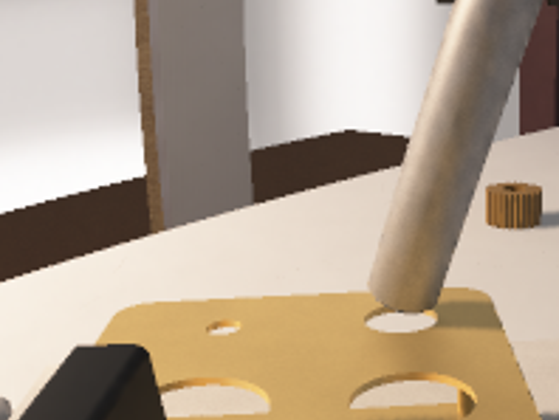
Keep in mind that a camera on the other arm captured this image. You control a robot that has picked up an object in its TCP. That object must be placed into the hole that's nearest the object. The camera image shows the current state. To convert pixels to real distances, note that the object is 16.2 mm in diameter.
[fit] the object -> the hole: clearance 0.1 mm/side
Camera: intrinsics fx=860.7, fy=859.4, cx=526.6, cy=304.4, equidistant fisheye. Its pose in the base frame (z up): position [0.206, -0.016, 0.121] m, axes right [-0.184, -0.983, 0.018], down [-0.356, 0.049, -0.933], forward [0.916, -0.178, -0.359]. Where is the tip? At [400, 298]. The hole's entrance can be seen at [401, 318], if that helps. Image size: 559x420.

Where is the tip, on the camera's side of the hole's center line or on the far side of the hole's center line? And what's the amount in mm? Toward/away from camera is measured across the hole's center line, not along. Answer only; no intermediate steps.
3 mm to the far side
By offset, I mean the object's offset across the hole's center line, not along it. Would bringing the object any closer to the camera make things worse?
No
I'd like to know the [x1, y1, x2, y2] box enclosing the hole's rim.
[364, 304, 438, 332]
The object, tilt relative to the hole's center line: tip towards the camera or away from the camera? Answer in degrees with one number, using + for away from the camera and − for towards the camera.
10
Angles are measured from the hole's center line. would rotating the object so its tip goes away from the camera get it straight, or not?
no
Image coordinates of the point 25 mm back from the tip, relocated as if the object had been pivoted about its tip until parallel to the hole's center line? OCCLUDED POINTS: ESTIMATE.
[397, 188]
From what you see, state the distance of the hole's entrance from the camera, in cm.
19.1 cm
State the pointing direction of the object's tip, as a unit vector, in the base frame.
[0.18, 0.28, -0.94]
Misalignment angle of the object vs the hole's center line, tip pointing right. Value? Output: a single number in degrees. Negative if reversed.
-17
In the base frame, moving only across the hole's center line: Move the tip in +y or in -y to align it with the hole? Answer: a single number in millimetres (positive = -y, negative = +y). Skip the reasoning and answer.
0
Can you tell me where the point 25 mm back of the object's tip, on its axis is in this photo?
[432, 199]
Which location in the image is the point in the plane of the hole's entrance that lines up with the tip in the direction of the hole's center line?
[401, 312]
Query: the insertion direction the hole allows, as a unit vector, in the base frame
[0.00, 0.00, -1.00]
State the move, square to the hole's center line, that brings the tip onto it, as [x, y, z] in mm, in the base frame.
[-3.4, 0.2, 0.0]
